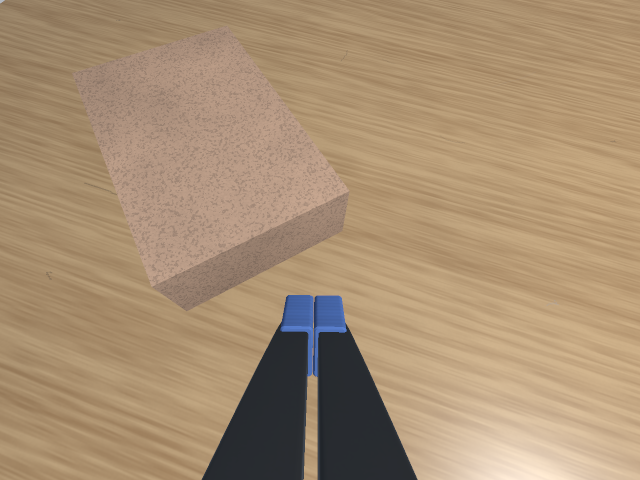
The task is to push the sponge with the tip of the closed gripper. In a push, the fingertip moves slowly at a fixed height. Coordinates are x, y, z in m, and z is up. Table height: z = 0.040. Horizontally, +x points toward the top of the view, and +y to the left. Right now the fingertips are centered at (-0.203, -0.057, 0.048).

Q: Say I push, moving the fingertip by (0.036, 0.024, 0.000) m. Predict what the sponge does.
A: It slides along with almost no turn.
